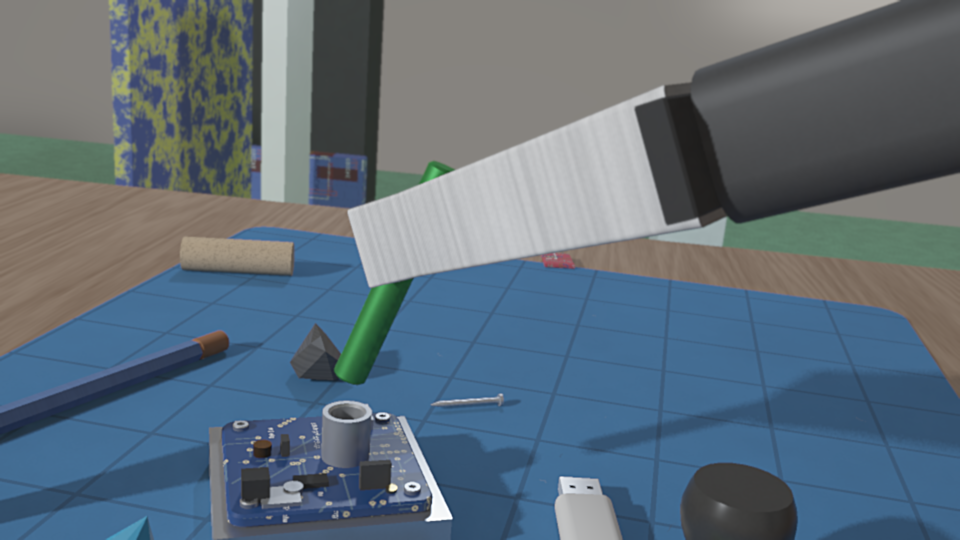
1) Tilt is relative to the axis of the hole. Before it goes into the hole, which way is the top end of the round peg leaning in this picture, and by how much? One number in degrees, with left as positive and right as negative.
-21°
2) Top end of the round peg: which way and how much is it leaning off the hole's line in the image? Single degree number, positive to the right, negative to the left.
21°
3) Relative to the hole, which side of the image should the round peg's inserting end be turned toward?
Right
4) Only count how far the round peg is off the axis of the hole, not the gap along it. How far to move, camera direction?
6.8 mm away from the camera.
